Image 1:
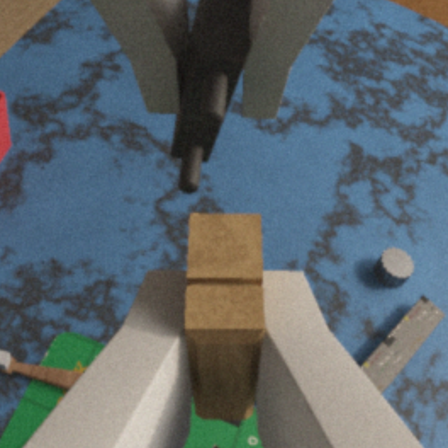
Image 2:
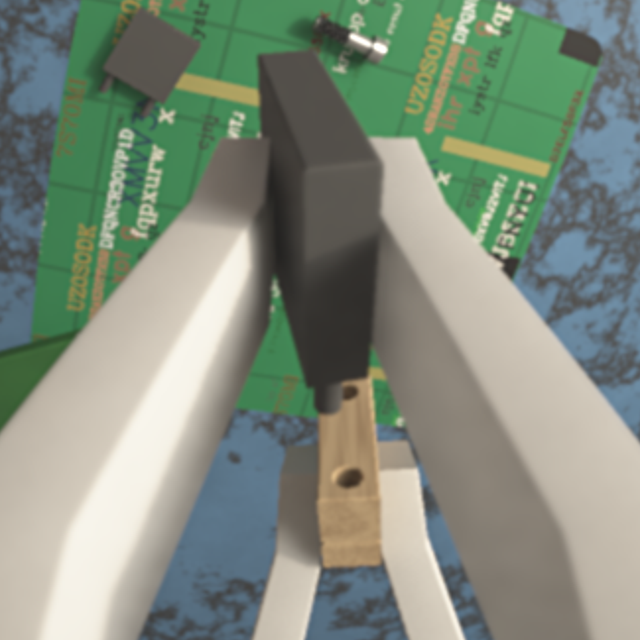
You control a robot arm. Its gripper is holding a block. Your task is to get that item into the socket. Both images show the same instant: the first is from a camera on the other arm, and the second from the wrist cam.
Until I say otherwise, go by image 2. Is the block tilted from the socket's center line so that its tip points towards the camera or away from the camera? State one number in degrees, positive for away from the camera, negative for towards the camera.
+9
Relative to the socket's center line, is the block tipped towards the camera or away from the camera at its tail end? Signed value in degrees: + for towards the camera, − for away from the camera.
+9
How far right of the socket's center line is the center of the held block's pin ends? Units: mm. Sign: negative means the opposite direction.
-6
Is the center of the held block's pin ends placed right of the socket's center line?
No
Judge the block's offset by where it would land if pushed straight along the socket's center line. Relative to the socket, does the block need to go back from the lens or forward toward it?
Back from the lens, 5 mm.
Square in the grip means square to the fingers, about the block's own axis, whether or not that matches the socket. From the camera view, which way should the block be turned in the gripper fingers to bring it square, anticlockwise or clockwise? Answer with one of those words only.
clockwise
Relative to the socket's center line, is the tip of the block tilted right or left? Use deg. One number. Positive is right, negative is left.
-3
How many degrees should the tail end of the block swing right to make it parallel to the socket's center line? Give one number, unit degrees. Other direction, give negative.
-3
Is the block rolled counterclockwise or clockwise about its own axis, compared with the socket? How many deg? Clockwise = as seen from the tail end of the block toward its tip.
13° counterclockwise
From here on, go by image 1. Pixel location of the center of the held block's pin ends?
(198, 158)
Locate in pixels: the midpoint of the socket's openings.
(225, 273)
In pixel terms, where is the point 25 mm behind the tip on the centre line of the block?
(208, 73)
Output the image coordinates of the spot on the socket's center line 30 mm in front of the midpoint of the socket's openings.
(225, 162)
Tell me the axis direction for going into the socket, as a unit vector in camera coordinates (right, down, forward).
[-0.01, 0.89, -0.45]
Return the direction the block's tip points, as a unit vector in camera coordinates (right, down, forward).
[-0.07, 0.95, -0.30]
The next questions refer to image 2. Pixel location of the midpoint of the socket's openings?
(346, 431)
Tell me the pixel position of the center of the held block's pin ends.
(310, 352)
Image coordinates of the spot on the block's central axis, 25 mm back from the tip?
(310, 244)
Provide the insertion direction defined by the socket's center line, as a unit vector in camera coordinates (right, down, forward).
[0.05, 0.90, 0.43]
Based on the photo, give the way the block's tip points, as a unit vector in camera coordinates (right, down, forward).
[-0.01, 0.82, 0.57]
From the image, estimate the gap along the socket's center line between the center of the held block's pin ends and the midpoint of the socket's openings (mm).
26
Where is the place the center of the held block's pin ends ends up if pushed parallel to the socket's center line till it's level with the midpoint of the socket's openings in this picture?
(319, 451)
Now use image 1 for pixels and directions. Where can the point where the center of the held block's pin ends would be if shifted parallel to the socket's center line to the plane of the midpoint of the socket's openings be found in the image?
(194, 257)
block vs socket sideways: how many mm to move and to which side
6 mm, right
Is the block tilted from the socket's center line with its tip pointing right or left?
Left
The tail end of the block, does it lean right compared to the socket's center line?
Yes
